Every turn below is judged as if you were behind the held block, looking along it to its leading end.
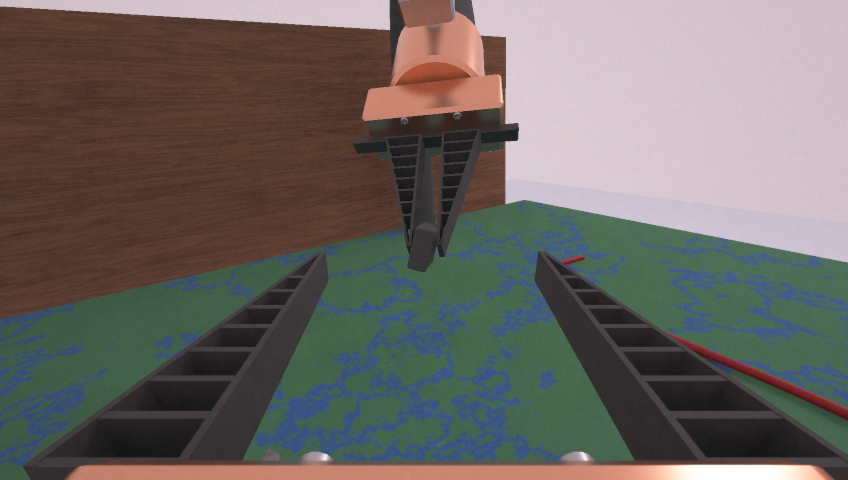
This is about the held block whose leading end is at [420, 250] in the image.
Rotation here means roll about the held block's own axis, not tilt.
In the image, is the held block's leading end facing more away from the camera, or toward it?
Toward
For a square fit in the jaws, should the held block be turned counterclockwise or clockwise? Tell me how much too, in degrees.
16° clockwise
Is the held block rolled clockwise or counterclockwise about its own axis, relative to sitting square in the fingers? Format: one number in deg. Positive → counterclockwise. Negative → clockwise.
16
